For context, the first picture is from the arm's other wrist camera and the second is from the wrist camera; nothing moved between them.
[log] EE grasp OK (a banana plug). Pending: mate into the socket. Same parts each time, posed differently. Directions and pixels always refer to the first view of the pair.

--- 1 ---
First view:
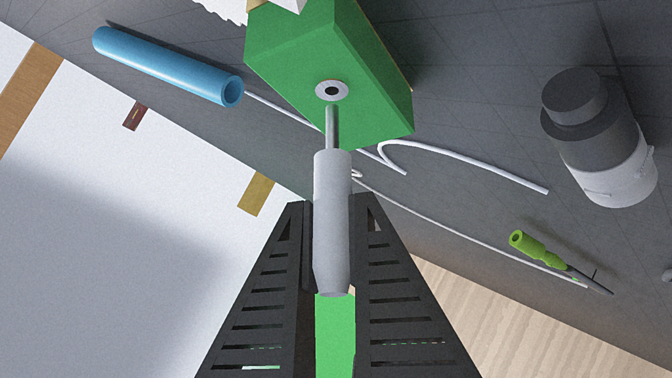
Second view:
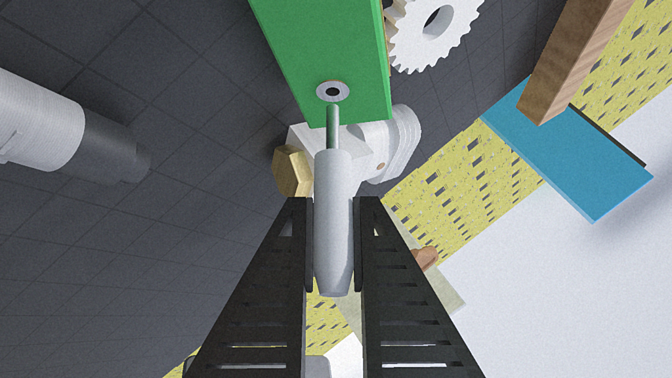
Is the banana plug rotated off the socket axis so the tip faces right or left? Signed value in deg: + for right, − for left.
0
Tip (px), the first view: [332, 106]
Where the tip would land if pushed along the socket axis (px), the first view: [332, 91]

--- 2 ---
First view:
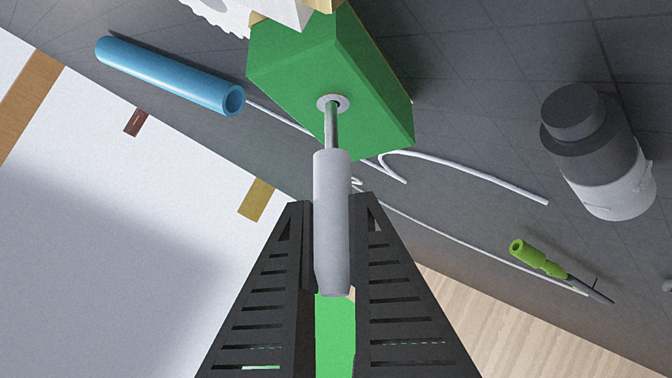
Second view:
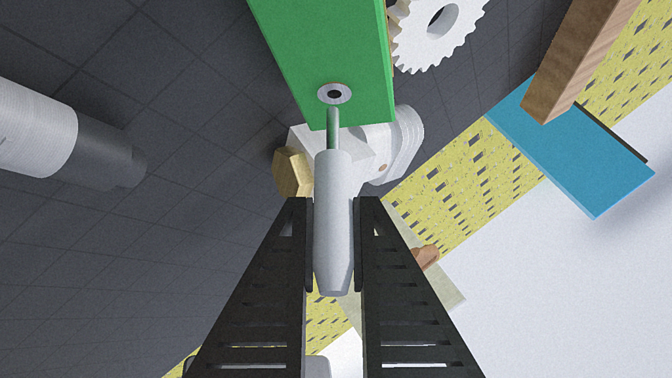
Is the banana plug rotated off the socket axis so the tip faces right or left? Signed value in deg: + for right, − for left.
-1
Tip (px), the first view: [330, 103]
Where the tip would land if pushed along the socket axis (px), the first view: [330, 96]

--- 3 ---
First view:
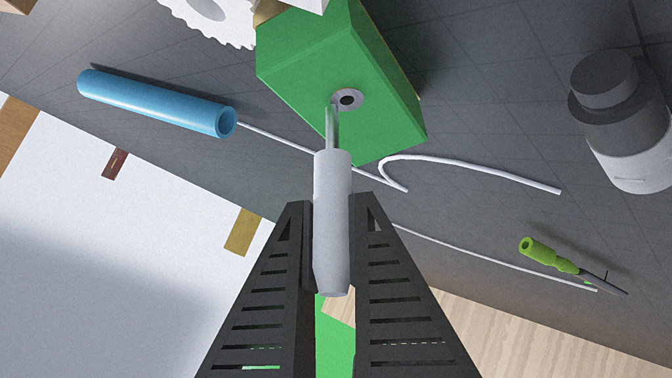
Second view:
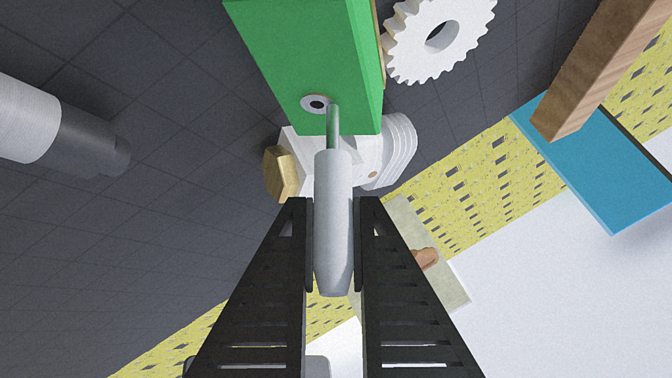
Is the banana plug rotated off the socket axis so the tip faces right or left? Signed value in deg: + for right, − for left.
6
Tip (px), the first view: [332, 106]
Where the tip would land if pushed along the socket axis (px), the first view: [332, 105]
